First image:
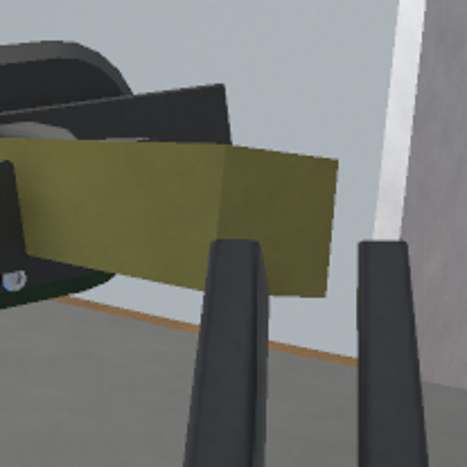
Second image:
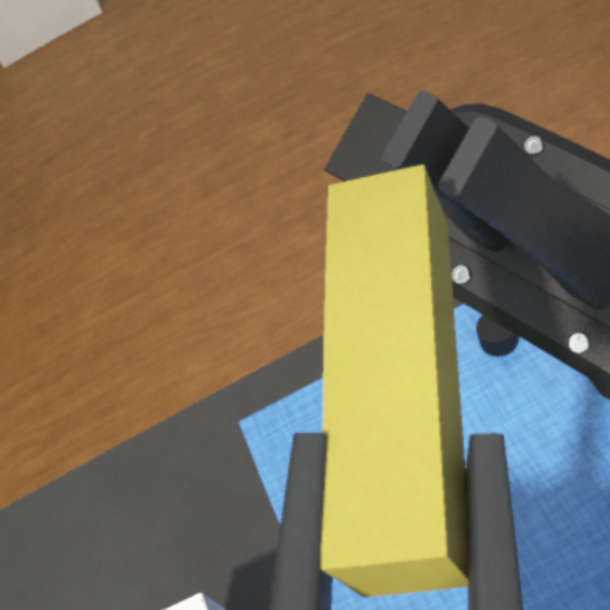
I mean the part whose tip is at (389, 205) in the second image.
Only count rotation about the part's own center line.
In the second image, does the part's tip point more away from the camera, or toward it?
away

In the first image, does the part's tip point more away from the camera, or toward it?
toward

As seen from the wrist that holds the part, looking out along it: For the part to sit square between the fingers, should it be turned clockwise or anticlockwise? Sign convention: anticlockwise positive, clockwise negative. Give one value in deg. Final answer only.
-14
